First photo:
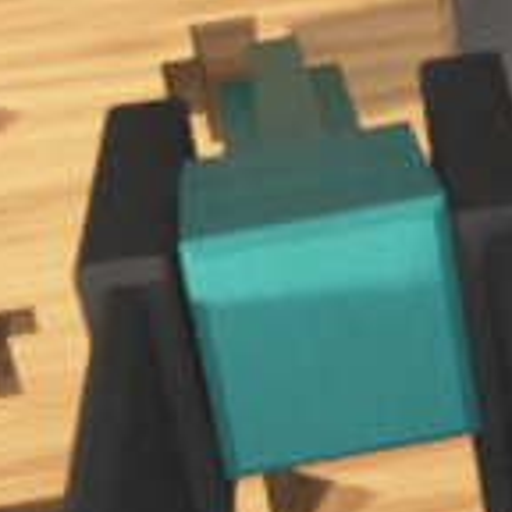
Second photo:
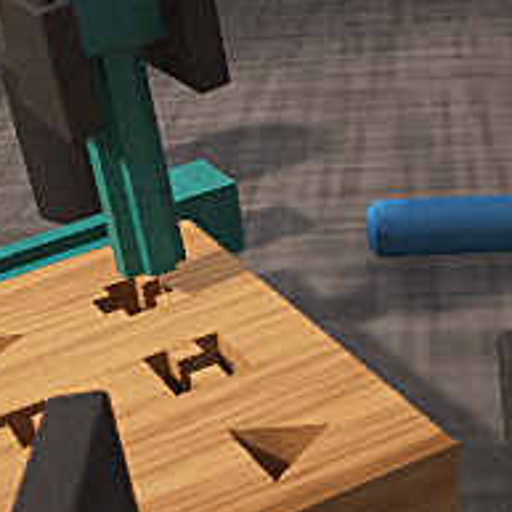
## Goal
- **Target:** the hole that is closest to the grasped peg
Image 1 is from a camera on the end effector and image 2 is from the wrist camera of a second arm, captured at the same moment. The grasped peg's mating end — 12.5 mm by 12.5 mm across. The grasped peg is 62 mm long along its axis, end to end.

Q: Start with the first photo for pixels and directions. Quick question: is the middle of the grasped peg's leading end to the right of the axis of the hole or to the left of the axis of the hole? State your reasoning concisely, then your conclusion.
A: Tip at (282, 96), hole at (232, 80)
Gap along the axis ≈ 4.7 mm
Pushed straight in, it lands at (279, 76)
Its miss has a component of 47.0 px right
Scale that way ≈ 9.46 px/mm
Offset = 47.0 / 9.46 = 5.0 mm
So: Right

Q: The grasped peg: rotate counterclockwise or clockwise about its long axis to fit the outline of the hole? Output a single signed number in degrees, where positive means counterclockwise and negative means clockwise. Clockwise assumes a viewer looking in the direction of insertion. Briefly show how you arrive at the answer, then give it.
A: Across its tip, its midline runs from (222, 107) to (342, 85)
Matched to the hole, that would run from (222, 106) to (342, 86)
So it's rolled about 1° counterclockwise
So: -1

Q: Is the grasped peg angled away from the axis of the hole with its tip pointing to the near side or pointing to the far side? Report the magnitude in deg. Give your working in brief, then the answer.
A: If it were straight, the grasped peg would be seen about 27° from end-on
It's seen about 16° from end-on
Its tail end leans 27 - 16 = 11° to the near side, so its tip points to the far side
So: 11 degrees to the far side
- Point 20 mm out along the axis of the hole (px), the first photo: (242, 172)
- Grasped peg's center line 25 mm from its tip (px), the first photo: (298, 171)
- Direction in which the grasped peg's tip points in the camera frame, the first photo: [-0.08, -0.27, 0.96]
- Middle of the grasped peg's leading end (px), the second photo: (152, 267)
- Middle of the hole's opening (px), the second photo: (132, 296)
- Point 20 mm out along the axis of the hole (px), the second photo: (115, 202)
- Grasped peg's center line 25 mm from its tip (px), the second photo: (124, 141)
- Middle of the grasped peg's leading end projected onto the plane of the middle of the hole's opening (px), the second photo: (156, 288)

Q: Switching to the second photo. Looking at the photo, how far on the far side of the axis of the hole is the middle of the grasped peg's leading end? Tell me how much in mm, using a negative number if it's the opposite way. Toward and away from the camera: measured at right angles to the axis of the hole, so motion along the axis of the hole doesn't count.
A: 1.2

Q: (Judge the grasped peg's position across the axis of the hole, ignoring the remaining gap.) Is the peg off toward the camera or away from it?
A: away
